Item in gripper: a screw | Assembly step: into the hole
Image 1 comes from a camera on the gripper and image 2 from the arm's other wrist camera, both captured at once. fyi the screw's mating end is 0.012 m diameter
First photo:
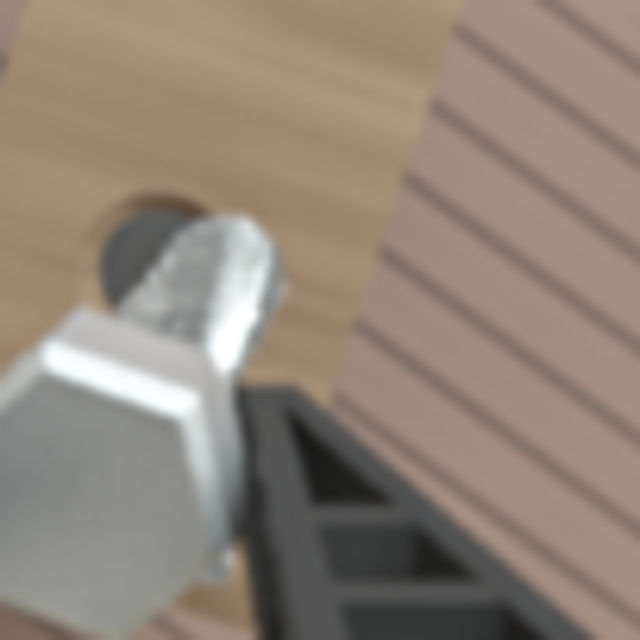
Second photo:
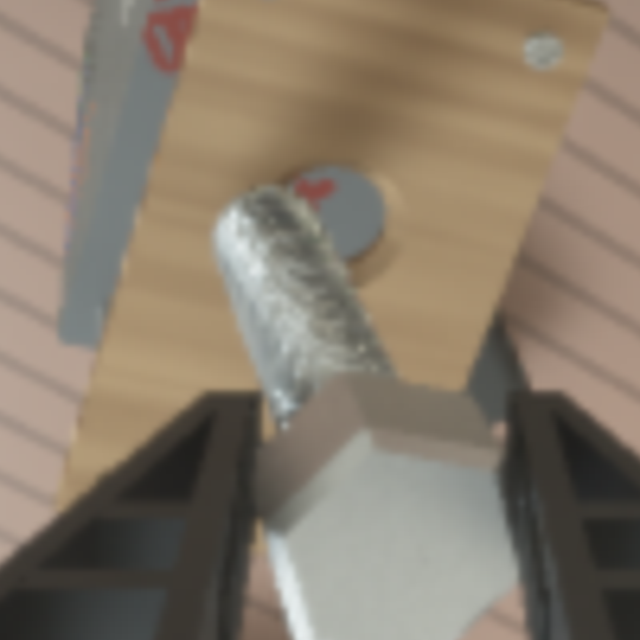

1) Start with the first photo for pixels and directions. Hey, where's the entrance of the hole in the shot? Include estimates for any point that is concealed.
(156, 274)

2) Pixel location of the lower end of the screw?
(225, 273)

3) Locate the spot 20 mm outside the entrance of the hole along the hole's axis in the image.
(140, 300)

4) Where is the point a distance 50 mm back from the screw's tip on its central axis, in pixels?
(128, 425)

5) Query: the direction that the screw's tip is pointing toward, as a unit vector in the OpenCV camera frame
[0.20, -0.21, 0.96]

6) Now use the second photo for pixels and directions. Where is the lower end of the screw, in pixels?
(268, 237)

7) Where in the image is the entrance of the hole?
(331, 227)

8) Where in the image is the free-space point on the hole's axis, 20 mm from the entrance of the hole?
(347, 322)

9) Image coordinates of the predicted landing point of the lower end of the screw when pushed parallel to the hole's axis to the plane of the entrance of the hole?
(267, 232)

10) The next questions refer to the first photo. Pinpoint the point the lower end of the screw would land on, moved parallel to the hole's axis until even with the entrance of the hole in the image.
(226, 272)

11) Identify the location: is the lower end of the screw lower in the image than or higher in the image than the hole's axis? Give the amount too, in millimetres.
0 mm

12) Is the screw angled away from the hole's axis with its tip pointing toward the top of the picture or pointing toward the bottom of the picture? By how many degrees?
up, 7°

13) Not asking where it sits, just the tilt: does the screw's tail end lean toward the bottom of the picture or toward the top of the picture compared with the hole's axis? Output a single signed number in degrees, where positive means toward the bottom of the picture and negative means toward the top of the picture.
7

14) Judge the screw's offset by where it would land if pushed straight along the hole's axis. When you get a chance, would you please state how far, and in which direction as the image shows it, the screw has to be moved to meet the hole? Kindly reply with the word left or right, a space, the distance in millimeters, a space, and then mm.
left 7 mm

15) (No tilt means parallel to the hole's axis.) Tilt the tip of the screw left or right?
Left

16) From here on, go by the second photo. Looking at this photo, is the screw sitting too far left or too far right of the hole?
It's sitting too far left.

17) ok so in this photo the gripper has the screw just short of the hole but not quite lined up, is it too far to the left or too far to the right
too far to the left
